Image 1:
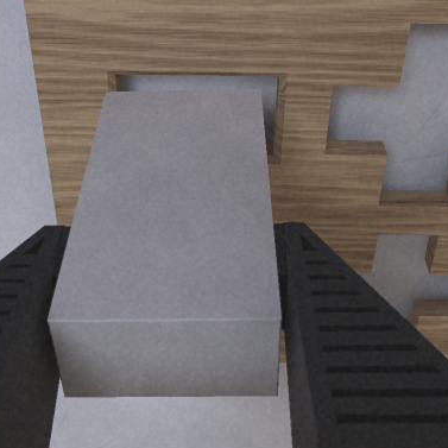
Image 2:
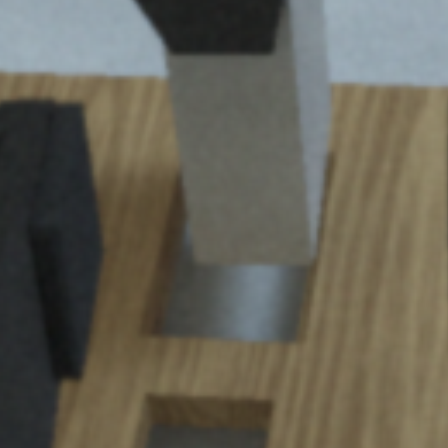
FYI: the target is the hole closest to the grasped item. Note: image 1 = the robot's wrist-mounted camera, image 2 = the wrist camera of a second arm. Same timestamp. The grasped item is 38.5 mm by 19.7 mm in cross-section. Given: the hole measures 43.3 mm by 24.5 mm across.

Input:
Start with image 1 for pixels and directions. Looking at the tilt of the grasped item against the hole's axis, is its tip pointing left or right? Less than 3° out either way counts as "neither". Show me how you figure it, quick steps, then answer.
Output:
Tip at (185, 124)
50 mm back along its center line: (175, 249)
If it were straight, that would be at (174, 249)
The difference has a component of 1.6 px right
At about 4.93 px/mm, that's 1.6 / 4.93 = 0.3 mm
Its back end leans asin(0.3 / 50) = 0° that way
=> neither

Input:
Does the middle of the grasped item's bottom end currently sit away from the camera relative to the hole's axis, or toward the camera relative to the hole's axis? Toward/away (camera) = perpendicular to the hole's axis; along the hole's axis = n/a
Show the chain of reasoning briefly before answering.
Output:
Image 1: tip at (185, 124), hole at (197, 119)
Image 2: tip at (266, 184), hole at (241, 239)
Let g be the gap along the axis, d the offset away from image 1's camera, and s the offset to the right in image 1
s ≈ -3.1 mm
In image 1 it looks 1.4 mm out along the axis: 0.5 g + 0.87 d + 0.01 s = 1.4
In image 2 it looks 8.8 mm out along the axis: 0.71 g + 0.21 d - 0.68 s = 8.8
Solving: g = 10.8 mm, d = -4.5 mm
=> toward

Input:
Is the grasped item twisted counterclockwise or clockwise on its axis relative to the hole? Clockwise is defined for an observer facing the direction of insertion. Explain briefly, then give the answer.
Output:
Across its tip, its midline runs from (110, 125) to (260, 123)
Matched to the hole, that would run from (110, 123) to (260, 125)
So it's rolled about 2° counterclockwise
=> counterclockwise

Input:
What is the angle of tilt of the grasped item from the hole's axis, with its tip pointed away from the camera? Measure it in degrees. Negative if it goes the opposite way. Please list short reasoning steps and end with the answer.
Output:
Tip at (185, 124)
50 mm back along its center line: (175, 249)
If it were straight, that would be at (174, 249)
The difference has a component of 0.6 px away from the camera
At about 3.78 px/mm, that's 0.6 / 3.78 = 0.2 mm
Its back end leans asin(0.2 / 50) = 0° that way
=> 0
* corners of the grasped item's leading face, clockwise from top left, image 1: (105, 91), (260, 88), (259, 155), (114, 158)
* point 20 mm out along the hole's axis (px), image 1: (194, 159)
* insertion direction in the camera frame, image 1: [0.02, -0.61, 0.79]
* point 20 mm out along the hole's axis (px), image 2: (231, 156)
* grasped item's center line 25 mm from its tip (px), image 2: (254, 75)
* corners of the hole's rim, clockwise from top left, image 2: (192, 152), (324, 157), (295, 335), (150, 328)
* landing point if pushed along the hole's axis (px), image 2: (270, 229)
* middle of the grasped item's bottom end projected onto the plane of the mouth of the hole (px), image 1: (186, 103)
